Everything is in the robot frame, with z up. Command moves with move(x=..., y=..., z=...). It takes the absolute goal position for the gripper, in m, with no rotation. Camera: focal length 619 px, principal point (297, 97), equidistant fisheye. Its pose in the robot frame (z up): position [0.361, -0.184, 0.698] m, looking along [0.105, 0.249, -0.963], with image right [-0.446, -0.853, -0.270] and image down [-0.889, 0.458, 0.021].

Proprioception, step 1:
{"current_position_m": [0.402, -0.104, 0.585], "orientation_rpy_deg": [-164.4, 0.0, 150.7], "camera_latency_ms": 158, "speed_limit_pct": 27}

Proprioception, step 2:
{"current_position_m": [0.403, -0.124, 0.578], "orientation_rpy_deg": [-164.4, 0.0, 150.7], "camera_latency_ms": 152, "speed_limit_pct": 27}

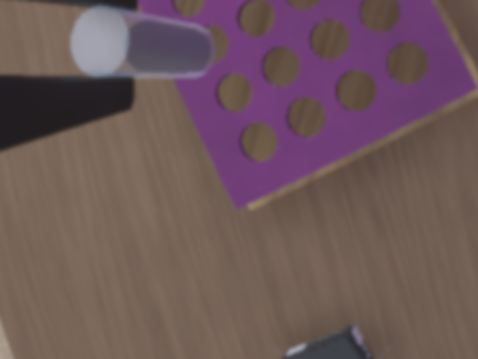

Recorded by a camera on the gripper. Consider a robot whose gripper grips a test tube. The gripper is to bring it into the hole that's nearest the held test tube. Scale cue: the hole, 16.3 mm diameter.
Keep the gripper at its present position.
move(x=0.403, y=-0.124, z=0.578)
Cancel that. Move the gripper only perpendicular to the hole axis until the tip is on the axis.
move(x=0.401, y=-0.123, z=0.578)
